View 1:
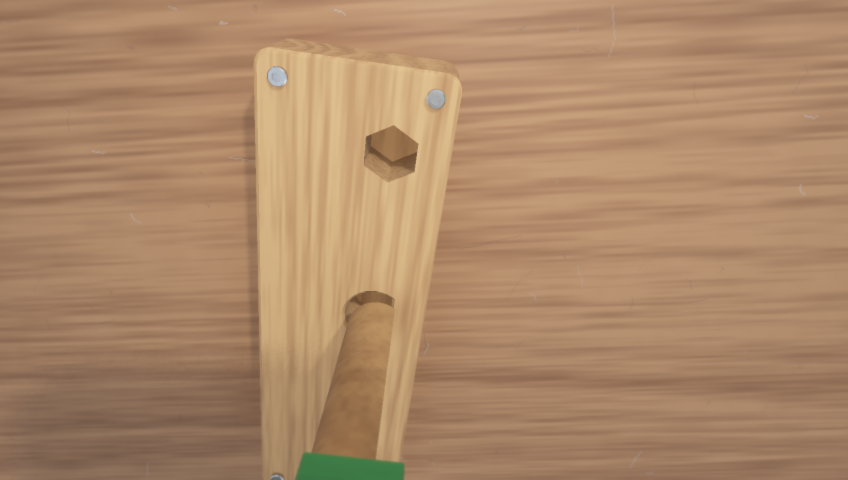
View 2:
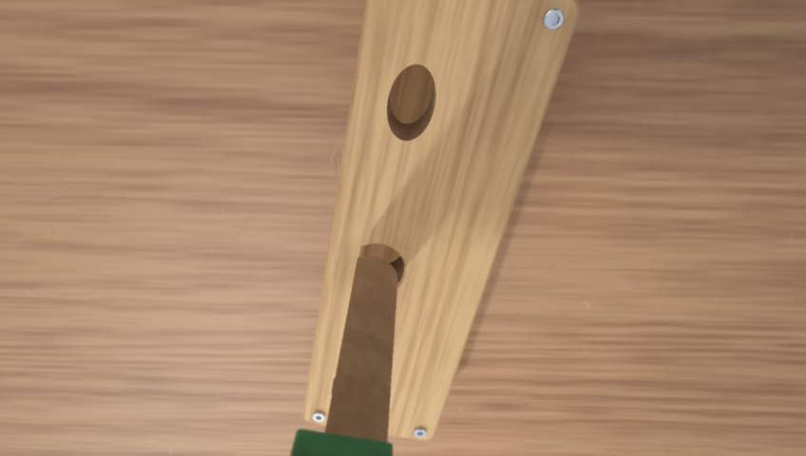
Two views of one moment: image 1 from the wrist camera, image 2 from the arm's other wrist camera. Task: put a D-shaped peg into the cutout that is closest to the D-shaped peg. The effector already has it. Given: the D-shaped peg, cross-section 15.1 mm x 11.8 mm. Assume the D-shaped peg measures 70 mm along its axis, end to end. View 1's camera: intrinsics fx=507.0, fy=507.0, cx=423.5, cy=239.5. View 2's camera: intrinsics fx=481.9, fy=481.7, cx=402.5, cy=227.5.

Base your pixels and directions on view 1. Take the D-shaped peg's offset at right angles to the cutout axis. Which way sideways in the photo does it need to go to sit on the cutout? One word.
left

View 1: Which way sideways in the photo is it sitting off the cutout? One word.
right

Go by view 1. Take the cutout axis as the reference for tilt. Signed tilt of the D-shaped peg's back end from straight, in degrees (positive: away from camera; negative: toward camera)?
-5°
